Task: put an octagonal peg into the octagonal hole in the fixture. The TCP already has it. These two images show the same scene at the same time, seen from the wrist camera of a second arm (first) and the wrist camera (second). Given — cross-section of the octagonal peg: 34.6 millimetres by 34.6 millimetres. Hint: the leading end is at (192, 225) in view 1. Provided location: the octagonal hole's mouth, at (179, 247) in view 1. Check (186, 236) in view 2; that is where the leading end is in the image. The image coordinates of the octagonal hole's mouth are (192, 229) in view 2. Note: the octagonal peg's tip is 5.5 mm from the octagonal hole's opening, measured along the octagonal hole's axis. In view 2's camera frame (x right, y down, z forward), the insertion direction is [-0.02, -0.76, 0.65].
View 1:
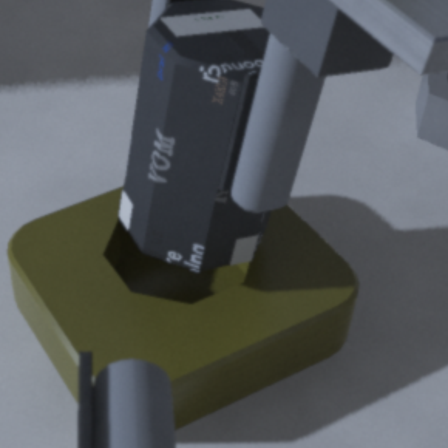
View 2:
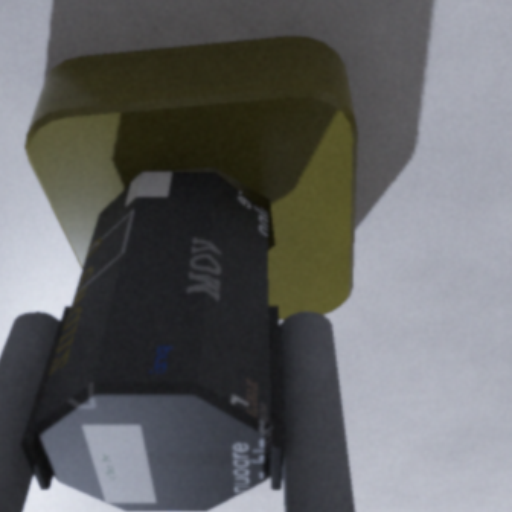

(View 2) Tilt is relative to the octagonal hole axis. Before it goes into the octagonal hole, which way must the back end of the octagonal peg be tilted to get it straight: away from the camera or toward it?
The back end must be tilted 8.7° away from the camera.
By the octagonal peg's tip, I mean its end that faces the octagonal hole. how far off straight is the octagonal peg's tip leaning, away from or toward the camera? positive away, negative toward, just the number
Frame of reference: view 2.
+8.7°
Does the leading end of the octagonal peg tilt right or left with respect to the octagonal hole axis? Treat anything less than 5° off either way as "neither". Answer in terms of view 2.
neither
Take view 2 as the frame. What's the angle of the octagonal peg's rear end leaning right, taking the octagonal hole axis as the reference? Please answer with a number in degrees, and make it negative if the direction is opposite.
-2.0
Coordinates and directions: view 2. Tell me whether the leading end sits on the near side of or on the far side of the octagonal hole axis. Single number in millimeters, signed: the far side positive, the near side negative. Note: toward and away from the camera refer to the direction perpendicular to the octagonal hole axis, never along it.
-3.8
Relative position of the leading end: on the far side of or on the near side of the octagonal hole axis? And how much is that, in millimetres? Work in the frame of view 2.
3.8 mm to the near side
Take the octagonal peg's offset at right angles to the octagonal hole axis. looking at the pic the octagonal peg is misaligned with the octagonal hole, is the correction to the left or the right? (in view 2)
to the right
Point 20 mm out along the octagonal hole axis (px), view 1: (181, 188)
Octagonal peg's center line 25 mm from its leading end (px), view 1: (210, 143)
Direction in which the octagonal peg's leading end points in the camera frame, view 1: [-0.10, 0.74, 0.67]
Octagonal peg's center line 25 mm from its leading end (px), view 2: (174, 322)
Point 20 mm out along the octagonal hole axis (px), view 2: (187, 302)
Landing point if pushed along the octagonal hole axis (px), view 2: (187, 217)
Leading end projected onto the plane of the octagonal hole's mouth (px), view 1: (191, 241)
